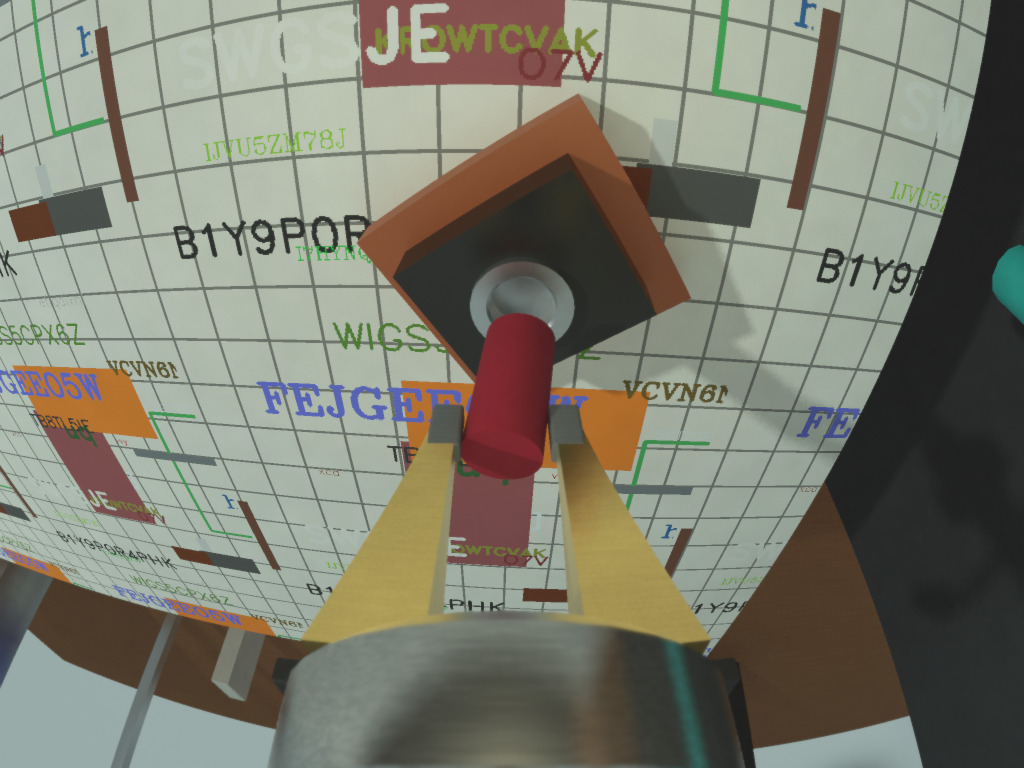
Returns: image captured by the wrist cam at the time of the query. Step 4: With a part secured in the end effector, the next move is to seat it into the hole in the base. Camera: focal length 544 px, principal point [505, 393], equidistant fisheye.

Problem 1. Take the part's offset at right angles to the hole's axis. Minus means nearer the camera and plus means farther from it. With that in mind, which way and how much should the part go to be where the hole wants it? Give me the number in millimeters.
-2 mm
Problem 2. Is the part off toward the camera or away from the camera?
away from the camera
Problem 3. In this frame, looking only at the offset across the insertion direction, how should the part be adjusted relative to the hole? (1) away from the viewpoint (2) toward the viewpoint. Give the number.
2
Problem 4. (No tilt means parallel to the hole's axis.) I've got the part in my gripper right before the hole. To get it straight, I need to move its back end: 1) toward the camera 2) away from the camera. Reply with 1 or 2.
1
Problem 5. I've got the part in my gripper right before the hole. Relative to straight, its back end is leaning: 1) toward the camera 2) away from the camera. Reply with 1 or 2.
2
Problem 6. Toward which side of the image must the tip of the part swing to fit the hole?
Left
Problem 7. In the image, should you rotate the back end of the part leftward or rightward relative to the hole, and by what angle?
Rightward, 5°
